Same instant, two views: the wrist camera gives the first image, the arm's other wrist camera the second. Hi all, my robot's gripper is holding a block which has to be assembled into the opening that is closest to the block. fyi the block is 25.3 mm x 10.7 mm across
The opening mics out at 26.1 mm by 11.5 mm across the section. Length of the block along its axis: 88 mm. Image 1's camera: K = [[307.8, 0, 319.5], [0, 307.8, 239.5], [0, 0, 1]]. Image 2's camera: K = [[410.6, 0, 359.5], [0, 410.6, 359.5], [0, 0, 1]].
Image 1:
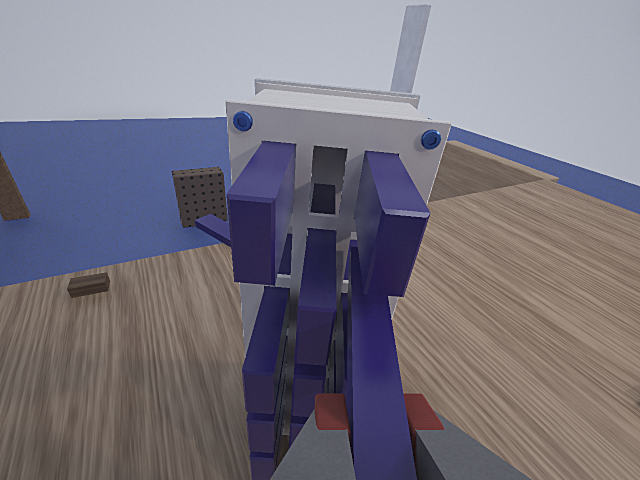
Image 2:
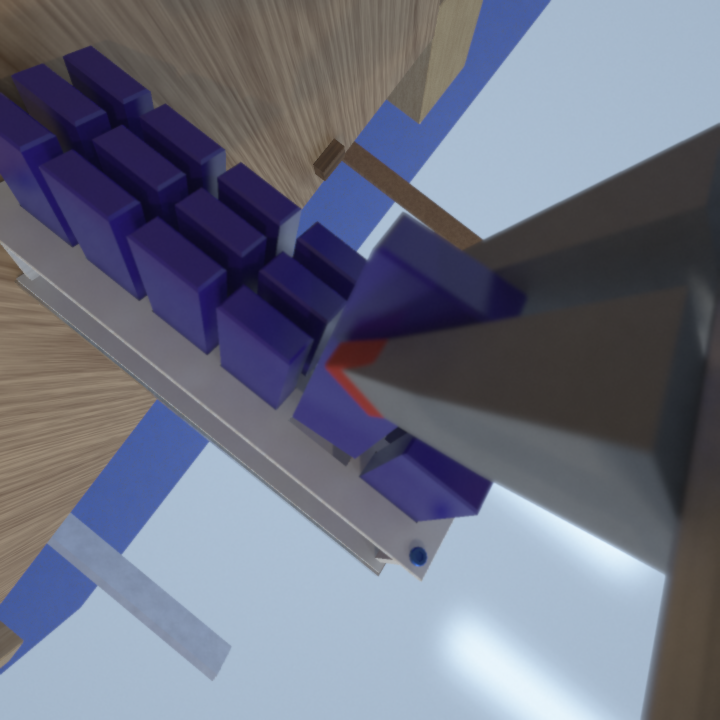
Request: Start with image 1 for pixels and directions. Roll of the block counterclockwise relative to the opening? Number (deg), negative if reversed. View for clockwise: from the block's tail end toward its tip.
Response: +5
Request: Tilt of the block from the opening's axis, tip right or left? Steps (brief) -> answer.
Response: Tip at (362, 272)
50 mm back along its center line: (370, 398)
If it were straight, that would be at (378, 399)
The difference has a component of 7.6 px left
At about 4.01 px/mm, that's 7.6 / 4.01 = 1.9 mm
Its tail end leans asin(1.9 / 50) = 2° that way, so its tip points right
Answer: right
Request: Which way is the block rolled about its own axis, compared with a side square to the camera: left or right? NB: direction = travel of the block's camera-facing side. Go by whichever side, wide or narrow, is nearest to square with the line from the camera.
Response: right
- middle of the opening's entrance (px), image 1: (360, 260)
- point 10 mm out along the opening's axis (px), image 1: (362, 275)
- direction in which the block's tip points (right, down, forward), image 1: [0.08, -0.54, 0.84]
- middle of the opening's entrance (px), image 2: (326, 431)
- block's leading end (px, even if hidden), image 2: (331, 425)
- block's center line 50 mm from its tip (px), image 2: (378, 367)
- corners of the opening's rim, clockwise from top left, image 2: (308, 397), (364, 441), (346, 466), (288, 420)
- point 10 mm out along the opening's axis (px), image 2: (332, 424)
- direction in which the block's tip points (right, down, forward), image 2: [-0.29, 0.42, 0.86]
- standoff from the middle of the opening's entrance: 8.2 mm
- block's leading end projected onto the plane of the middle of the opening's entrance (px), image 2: (326, 431)
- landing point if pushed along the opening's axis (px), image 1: (361, 260)
